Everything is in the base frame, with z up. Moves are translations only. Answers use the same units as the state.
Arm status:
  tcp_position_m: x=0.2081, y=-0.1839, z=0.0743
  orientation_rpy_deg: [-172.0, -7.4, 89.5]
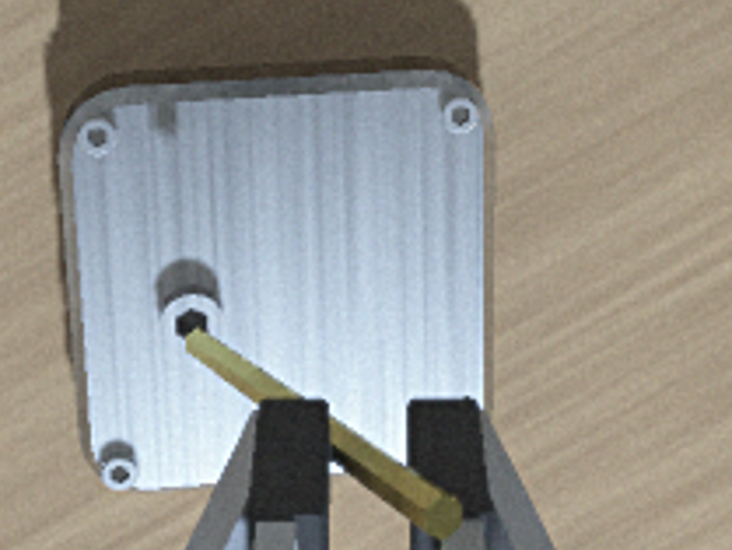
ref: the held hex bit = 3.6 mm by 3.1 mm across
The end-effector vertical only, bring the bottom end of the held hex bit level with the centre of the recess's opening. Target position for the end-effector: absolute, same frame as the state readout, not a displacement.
x=0.2081, y=-0.1839, z=0.0620

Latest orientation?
[-172.0, -7.4, 89.5]
